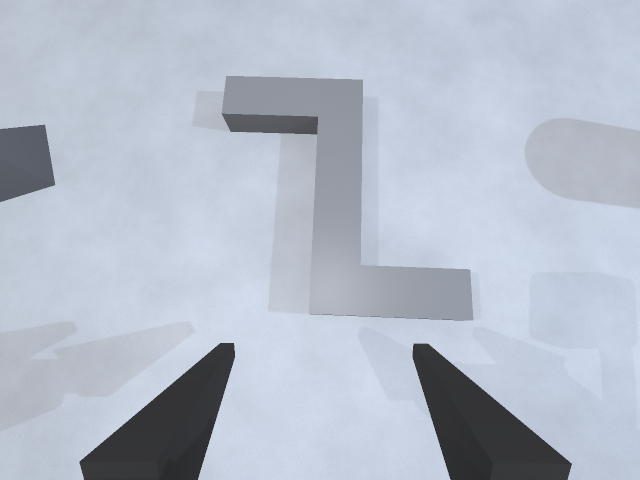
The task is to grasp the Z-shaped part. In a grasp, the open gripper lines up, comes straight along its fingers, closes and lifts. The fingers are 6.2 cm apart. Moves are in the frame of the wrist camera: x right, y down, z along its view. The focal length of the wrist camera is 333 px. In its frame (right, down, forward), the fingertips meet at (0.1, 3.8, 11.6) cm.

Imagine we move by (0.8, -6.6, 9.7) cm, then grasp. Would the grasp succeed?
Yes

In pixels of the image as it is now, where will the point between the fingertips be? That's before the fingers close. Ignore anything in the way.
(335, 196)

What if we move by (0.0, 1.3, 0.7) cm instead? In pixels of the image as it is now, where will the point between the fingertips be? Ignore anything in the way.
(323, 377)

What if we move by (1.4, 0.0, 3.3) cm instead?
(353, 324)

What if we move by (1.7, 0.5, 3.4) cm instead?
(359, 335)

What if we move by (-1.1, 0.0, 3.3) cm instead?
(297, 324)
